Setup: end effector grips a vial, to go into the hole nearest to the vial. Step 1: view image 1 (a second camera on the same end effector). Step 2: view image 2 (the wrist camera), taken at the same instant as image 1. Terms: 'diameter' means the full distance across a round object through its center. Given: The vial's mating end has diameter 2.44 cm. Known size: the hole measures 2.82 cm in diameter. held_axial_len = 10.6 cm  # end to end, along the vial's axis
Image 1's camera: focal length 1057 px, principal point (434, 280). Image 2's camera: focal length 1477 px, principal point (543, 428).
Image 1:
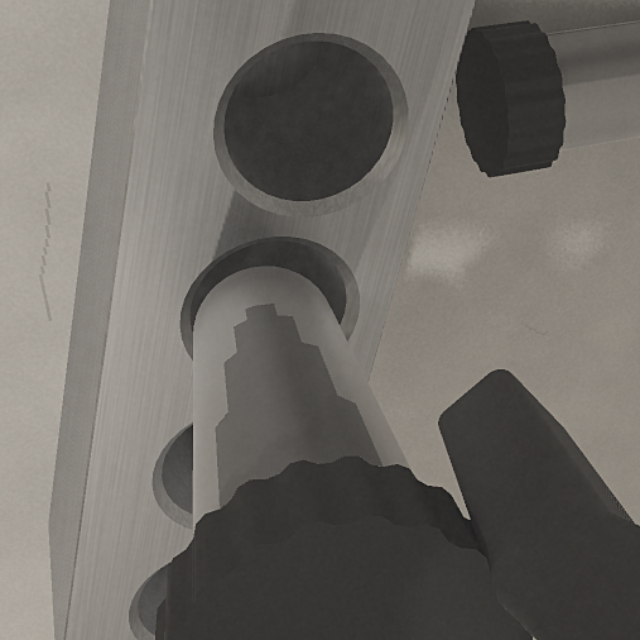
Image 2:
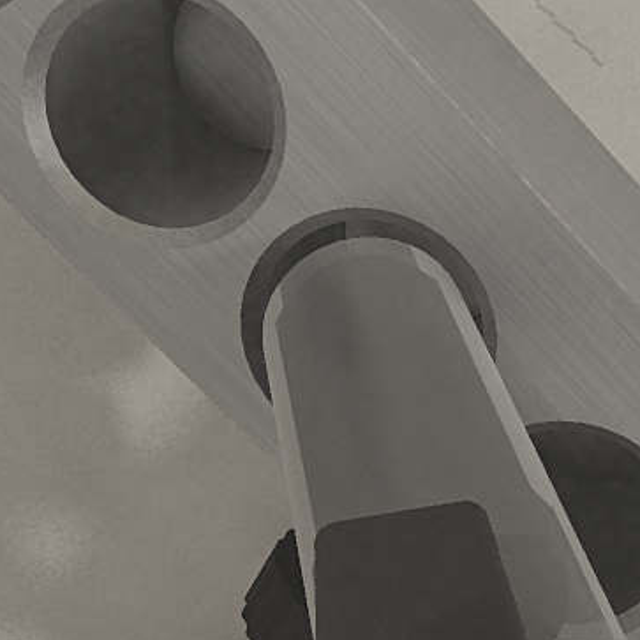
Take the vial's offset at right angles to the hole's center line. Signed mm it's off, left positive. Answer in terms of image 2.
-0.7 mm
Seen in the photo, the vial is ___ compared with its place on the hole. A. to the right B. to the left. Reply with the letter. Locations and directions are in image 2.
A
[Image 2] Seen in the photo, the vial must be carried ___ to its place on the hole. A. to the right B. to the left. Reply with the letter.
B
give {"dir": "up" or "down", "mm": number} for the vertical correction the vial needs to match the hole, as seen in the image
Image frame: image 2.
{"dir": "down", "mm": 2.2}
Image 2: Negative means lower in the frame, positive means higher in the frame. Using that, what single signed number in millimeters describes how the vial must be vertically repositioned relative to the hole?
-2.2 mm
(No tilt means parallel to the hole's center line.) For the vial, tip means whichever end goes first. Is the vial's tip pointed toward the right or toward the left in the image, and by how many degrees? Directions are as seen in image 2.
Toward the left, 20.0°
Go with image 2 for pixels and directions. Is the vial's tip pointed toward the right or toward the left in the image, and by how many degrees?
Toward the left, 20.0°
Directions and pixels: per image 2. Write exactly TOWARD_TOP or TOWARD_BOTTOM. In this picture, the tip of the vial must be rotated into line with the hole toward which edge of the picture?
TOWARD_BOTTOM
